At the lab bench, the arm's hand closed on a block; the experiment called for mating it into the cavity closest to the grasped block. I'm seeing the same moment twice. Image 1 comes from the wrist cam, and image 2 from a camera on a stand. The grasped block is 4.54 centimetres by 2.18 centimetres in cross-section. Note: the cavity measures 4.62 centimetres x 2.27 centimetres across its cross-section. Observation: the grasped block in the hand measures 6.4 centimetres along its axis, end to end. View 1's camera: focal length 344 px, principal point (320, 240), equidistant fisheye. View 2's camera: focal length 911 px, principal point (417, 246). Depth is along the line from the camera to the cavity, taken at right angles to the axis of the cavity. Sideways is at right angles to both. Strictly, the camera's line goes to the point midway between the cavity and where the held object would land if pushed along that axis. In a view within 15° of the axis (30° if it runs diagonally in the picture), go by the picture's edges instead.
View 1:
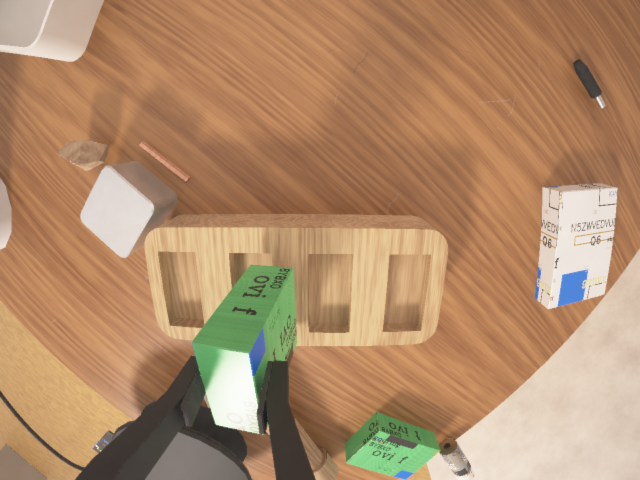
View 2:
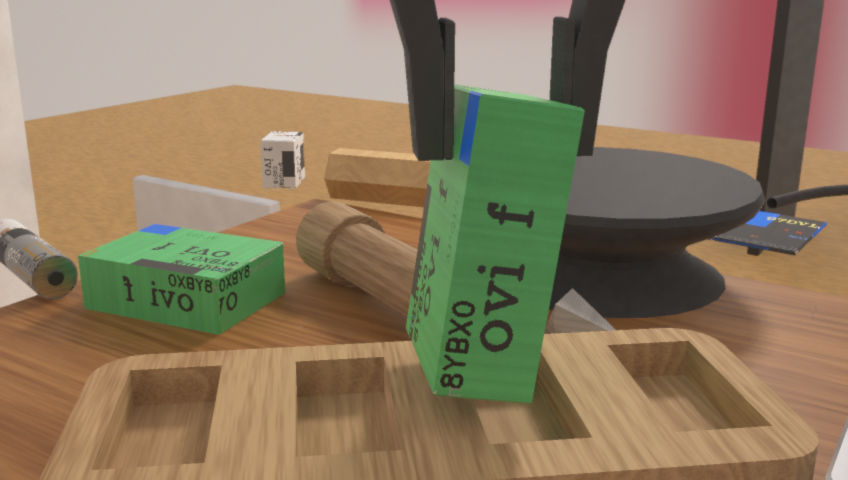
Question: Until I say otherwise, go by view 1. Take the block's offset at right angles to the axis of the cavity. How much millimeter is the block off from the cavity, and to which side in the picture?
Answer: 13.0 mm to the right
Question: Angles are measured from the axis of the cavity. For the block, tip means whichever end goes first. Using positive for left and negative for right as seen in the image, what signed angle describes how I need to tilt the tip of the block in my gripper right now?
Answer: 7°
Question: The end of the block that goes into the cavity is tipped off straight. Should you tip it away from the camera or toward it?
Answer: away
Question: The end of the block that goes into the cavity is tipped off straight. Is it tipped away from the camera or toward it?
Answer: toward
